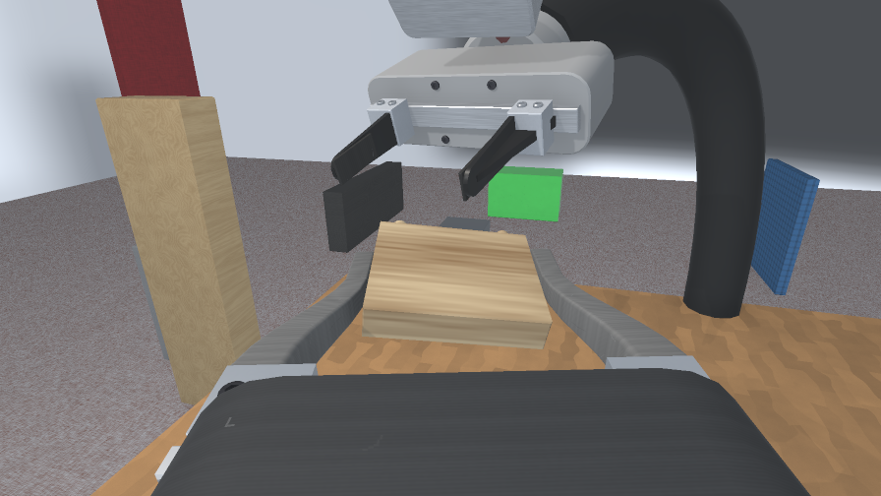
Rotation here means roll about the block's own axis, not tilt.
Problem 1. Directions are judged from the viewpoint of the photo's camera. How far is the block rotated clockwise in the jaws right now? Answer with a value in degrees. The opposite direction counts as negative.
7

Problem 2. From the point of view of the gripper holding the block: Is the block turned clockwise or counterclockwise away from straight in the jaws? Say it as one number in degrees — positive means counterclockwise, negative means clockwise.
-7
